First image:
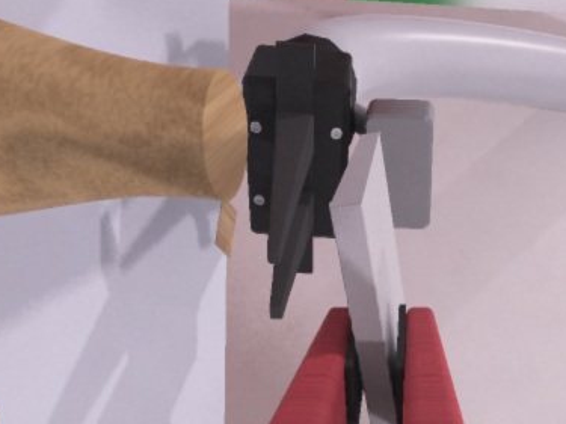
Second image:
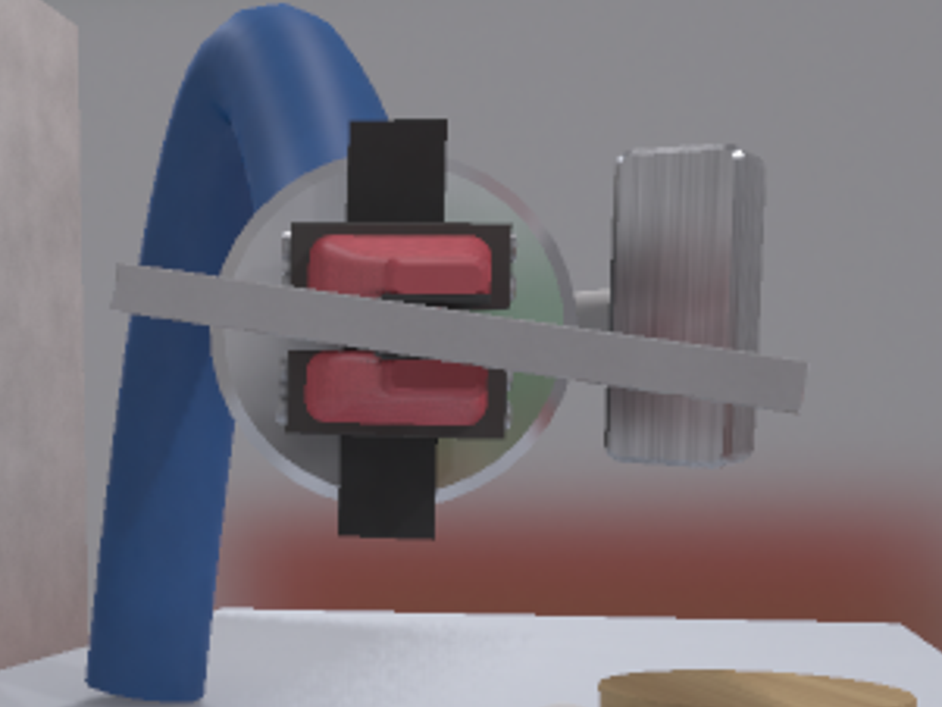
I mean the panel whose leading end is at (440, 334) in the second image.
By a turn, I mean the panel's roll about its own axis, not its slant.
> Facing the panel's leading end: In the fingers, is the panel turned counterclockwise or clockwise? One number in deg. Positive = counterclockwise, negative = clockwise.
-8
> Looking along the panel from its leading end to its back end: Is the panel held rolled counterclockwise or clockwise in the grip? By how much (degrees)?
clockwise, 8 deg
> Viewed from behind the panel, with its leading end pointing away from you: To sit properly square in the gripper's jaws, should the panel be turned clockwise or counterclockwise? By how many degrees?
clockwise, 8 deg
